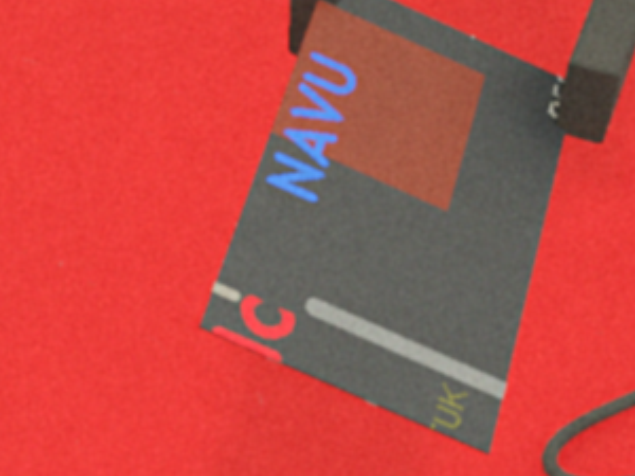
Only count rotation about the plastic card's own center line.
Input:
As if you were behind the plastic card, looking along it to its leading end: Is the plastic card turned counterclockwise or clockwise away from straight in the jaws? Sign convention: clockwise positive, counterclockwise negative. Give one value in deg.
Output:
-19

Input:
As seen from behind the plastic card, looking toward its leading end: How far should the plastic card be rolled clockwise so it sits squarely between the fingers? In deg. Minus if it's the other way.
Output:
+19
